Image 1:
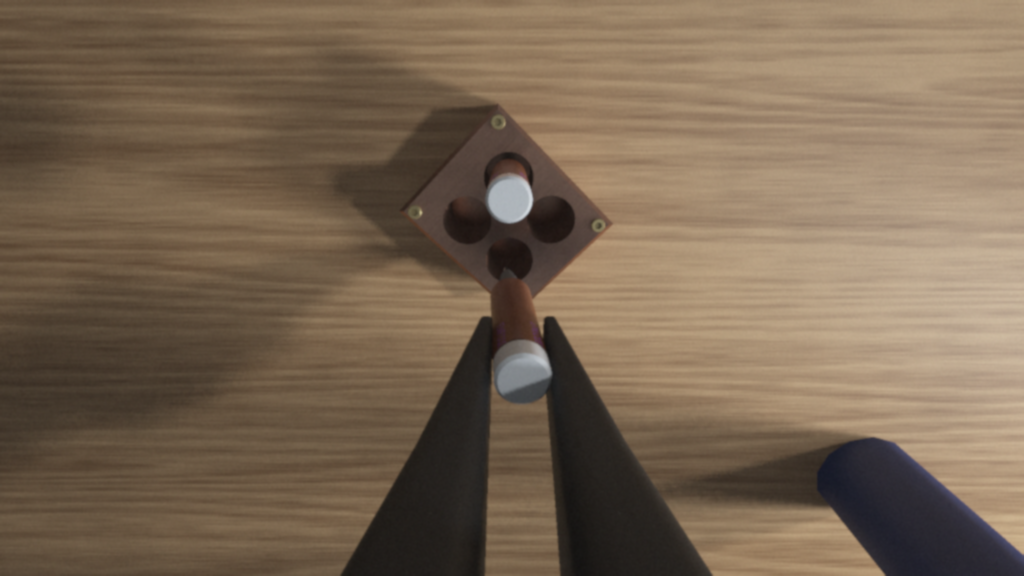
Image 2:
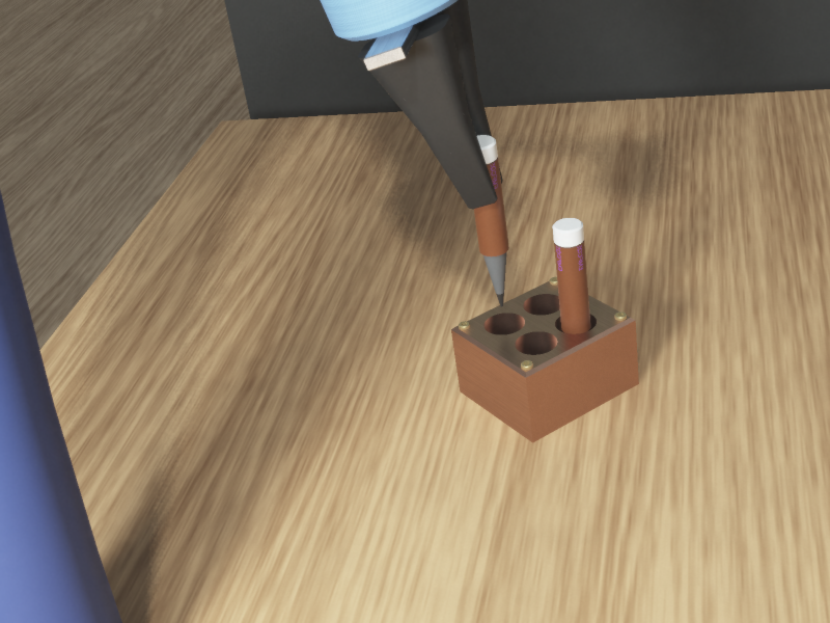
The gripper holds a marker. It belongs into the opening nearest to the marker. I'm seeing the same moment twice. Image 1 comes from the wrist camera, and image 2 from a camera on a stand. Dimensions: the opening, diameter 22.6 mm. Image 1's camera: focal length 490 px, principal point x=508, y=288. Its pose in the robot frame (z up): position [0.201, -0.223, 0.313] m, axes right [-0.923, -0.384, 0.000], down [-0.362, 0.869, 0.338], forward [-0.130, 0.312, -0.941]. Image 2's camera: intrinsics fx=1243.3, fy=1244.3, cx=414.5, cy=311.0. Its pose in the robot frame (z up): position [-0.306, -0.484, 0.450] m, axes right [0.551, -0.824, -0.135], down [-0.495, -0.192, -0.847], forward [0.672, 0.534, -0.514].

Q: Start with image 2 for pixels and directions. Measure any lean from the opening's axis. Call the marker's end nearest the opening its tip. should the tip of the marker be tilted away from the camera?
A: no

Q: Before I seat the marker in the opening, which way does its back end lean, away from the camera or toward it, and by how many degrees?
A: Toward the camera, by 3 degrees.

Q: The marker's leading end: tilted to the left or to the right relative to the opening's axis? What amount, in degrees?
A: Right, 1°

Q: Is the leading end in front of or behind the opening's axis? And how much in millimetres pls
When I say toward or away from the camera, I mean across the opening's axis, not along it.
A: Behind, 1.5 mm

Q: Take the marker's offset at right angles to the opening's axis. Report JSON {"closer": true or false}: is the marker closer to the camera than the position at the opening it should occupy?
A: {"closer": false}
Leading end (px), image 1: x=506, y=268
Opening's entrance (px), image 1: x=509, y=260
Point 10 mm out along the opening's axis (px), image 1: x=509, y=266
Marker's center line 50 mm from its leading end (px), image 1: x=512, y=310
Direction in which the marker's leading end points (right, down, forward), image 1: [-0.05, -0.34, 0.94]
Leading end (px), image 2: x=501, y=305
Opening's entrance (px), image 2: x=504, y=323
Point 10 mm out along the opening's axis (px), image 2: x=502, y=308
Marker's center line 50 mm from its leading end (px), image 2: x=491, y=227
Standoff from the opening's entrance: 10.7 mm
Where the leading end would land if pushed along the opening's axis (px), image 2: x=503, y=322
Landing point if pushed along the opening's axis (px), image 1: x=506, y=261
